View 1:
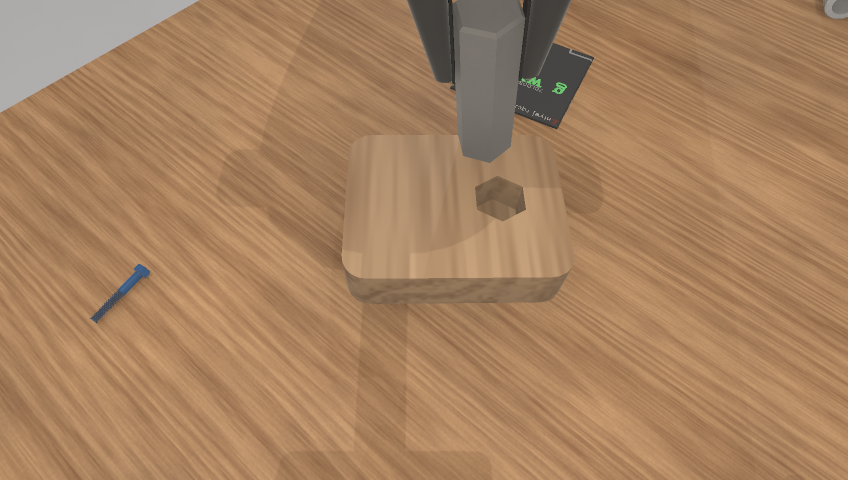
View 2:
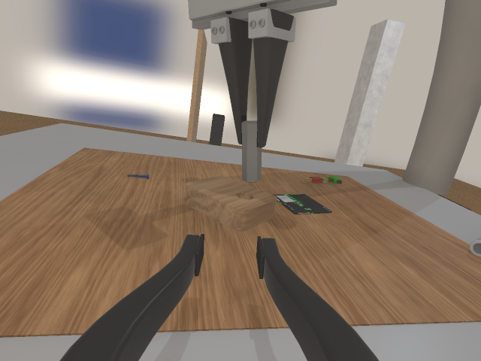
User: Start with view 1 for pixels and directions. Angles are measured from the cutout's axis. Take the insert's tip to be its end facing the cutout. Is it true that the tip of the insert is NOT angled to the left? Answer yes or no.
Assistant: yes

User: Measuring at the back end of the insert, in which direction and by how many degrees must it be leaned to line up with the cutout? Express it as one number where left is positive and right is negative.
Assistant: -4°

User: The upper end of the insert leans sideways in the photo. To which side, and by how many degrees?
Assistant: Left, 4°

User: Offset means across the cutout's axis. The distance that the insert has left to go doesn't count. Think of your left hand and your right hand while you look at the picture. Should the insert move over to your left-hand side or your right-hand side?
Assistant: It should move over to the right-hand side.

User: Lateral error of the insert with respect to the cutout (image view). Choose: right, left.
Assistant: Left

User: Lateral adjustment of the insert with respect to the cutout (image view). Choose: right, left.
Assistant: Right

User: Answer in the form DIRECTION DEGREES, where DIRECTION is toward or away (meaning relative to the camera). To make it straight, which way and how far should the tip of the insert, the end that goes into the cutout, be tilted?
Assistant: toward 8

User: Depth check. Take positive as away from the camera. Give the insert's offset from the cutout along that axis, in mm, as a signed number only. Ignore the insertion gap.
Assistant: +13.0

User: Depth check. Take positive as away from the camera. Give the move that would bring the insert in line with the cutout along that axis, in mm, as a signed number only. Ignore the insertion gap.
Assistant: -13.0

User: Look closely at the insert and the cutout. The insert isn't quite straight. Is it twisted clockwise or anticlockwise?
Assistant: anticlockwise
